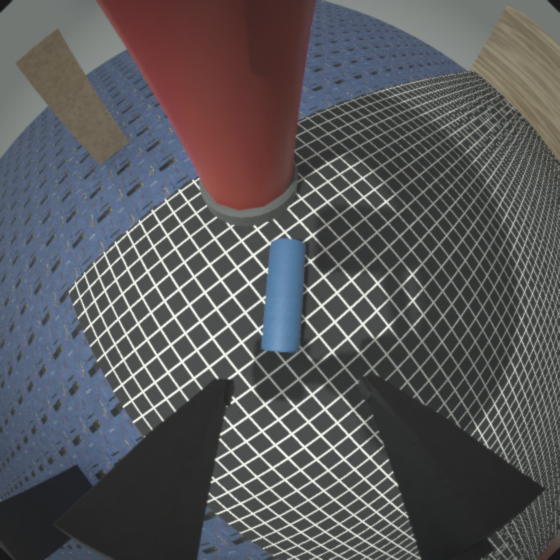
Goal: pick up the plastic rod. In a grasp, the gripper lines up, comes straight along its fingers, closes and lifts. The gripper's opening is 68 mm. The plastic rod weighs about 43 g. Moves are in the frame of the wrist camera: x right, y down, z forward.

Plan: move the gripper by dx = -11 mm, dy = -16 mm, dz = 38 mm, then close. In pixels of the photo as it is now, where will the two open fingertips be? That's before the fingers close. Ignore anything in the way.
(227, 339) and (327, 339)

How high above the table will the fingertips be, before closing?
27 mm

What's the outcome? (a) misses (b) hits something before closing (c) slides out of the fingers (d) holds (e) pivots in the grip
c

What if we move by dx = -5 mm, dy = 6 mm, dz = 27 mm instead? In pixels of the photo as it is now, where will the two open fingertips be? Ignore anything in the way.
(234, 374) and (338, 373)

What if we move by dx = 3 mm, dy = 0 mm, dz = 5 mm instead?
(240, 380) and (360, 377)
